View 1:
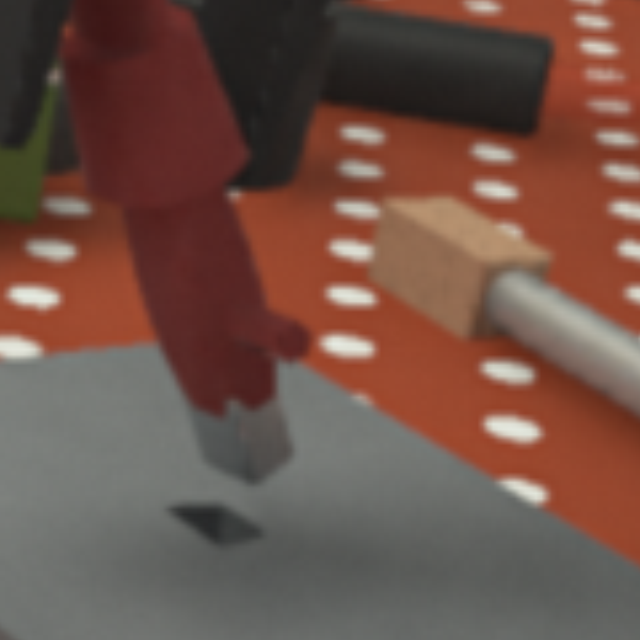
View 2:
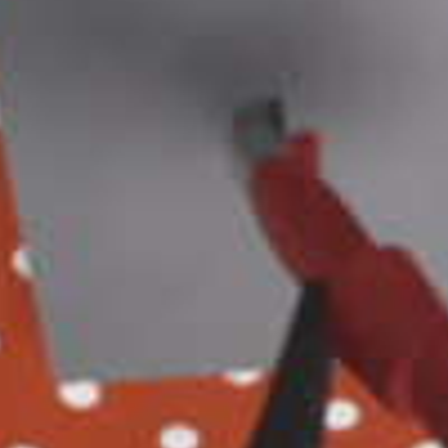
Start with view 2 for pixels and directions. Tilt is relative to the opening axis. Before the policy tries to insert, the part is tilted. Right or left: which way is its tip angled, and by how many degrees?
Left, 24 degrees

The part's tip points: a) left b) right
a

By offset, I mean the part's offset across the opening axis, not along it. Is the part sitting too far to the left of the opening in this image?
Yes

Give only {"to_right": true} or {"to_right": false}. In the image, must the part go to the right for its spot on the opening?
{"to_right": true}

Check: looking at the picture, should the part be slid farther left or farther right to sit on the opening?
Farther right

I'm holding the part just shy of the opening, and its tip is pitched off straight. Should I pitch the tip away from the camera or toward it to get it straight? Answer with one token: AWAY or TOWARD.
AWAY
